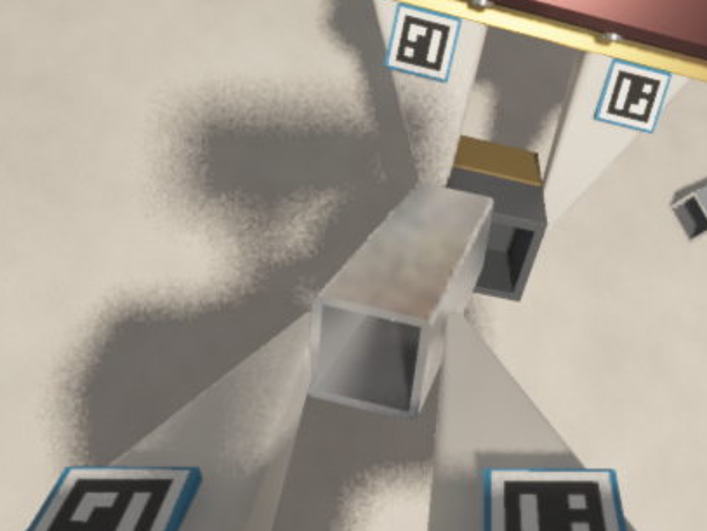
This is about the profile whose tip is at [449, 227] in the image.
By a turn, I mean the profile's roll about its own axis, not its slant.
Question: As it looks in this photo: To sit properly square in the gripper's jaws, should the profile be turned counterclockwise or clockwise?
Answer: counterclockwise
